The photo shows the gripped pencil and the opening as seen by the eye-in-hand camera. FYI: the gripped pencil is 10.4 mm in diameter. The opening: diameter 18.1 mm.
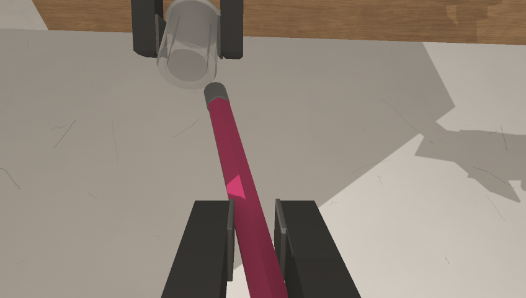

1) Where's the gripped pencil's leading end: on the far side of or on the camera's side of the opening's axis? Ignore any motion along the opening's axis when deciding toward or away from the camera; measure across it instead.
Far side

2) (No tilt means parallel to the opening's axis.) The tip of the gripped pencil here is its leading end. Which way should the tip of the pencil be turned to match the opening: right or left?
Right

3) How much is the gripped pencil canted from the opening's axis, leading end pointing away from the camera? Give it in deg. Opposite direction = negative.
12

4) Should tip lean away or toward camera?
toward
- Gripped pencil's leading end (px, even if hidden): (214, 90)
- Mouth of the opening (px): (187, 68)
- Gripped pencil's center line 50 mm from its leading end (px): (234, 167)
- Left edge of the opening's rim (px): (166, 64)
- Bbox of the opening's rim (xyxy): [166, 51, 207, 83]
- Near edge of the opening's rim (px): (188, 51)
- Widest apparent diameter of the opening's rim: 41 px
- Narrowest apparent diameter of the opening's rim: 31 px
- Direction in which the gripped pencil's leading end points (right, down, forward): [-0.24, -0.67, 0.70]
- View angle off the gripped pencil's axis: 34 deg
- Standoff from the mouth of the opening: 4.1 mm
